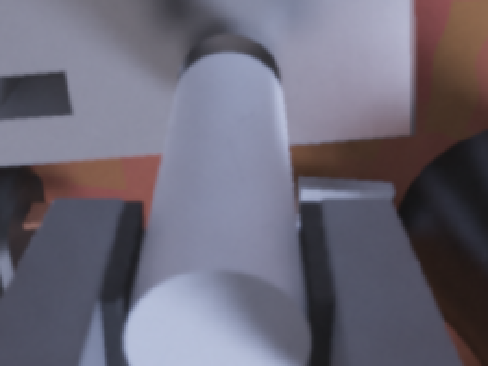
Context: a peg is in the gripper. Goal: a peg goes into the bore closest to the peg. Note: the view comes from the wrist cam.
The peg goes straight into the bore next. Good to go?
Yes. It's lined up and straight, so slide it straight in.
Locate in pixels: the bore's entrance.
[229, 81]
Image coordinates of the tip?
[228, 101]
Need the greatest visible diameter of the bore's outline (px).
102 px
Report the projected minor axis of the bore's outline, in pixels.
91 px
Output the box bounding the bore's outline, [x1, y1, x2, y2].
[178, 34, 280, 125]
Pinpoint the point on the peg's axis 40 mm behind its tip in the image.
[220, 282]
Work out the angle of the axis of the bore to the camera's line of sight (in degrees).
30 degrees
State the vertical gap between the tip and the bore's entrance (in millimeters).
7.4 mm
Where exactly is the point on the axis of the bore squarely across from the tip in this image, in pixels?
[228, 101]
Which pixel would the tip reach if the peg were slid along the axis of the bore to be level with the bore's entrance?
[229, 81]
